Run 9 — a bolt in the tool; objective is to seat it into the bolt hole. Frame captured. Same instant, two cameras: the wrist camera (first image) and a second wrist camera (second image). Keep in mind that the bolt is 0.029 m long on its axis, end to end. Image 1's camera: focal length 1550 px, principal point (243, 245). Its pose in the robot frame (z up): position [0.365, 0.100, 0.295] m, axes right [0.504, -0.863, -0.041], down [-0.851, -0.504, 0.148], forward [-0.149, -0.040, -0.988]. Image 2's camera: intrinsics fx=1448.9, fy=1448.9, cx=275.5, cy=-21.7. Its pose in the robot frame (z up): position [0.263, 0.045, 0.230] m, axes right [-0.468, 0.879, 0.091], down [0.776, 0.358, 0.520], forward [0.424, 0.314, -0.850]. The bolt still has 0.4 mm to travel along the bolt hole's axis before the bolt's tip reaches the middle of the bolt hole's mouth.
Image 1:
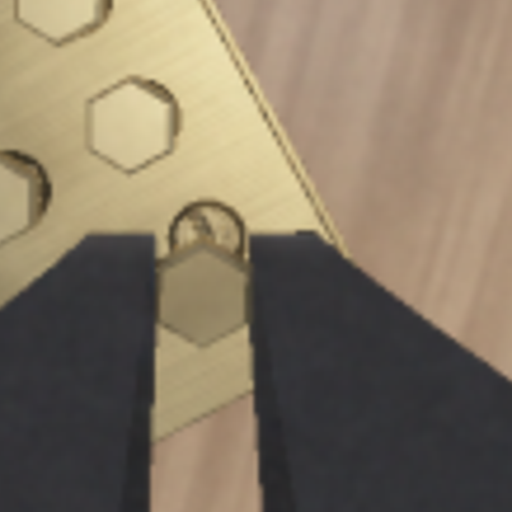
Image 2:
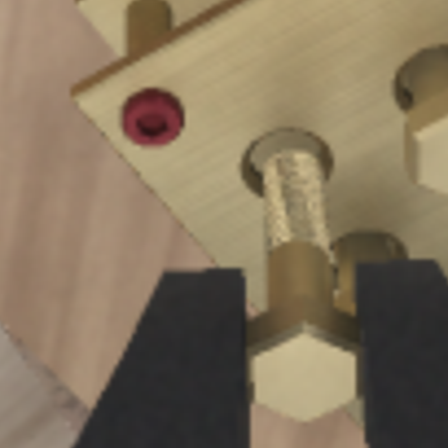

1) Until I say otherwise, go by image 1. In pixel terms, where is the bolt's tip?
(201, 235)
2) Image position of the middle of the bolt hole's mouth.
(207, 239)
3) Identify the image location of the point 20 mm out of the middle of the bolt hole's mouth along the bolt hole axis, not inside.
(195, 267)
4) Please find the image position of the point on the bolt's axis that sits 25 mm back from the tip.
(202, 288)
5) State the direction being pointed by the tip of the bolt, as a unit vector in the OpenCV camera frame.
[-0.03, -0.22, 0.98]
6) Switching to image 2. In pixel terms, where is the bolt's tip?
(294, 172)
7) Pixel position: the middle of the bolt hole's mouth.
(286, 166)
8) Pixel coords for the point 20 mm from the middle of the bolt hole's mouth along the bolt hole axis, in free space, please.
(309, 311)
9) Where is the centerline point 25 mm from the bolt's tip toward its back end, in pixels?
(302, 347)
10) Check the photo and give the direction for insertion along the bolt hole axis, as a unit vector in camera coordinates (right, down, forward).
[-0.09, -0.52, 0.85]
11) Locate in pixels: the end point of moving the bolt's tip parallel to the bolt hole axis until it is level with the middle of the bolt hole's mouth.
(293, 169)
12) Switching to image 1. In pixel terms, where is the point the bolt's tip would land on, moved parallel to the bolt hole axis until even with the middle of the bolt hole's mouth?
(202, 234)
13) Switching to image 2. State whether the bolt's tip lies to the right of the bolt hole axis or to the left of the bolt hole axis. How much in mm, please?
right, 0.6 mm
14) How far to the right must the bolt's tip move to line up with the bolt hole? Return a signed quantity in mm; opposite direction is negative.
-0.6
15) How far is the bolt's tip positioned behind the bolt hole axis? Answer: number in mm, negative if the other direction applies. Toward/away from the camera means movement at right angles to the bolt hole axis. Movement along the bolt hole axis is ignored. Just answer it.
0.6
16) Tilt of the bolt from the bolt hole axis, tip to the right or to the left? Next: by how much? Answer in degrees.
right, 4°
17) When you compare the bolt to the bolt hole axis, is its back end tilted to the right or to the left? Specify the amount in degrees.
left, 4°
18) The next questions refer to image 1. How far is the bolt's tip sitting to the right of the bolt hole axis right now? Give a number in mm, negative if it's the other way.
-0.6
